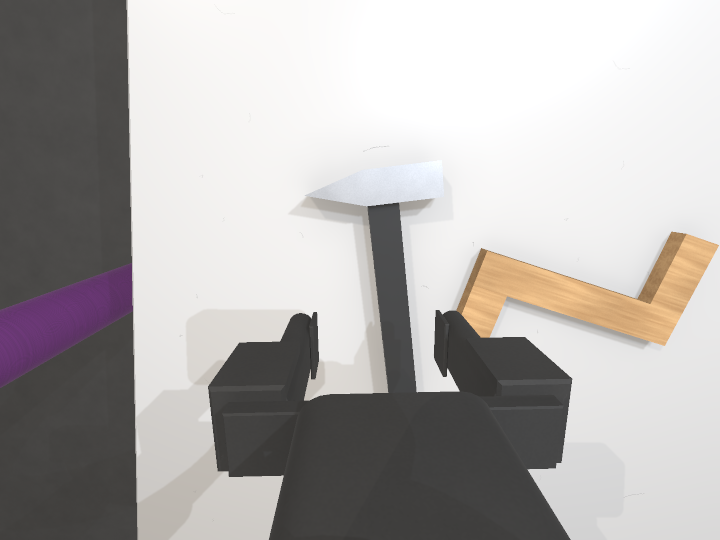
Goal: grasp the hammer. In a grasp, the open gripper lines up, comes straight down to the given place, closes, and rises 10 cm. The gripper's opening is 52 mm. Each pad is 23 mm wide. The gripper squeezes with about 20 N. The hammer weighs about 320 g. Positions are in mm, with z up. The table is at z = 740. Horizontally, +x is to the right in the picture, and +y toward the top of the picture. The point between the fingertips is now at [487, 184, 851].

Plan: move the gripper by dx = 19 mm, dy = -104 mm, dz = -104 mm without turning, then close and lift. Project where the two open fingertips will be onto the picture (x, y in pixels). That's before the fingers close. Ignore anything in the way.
[357, 407] and [424, 405]

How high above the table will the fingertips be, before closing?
7 mm

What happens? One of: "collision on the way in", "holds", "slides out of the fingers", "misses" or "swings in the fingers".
swings in the fingers

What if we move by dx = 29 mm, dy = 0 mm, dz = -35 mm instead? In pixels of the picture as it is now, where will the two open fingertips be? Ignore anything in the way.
[378, 310] and [474, 308]

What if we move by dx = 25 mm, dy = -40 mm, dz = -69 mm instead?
[367, 350] and [447, 349]

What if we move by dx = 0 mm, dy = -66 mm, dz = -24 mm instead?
[325, 431] and [419, 429]

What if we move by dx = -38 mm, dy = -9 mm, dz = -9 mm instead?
[238, 347] and [348, 344]
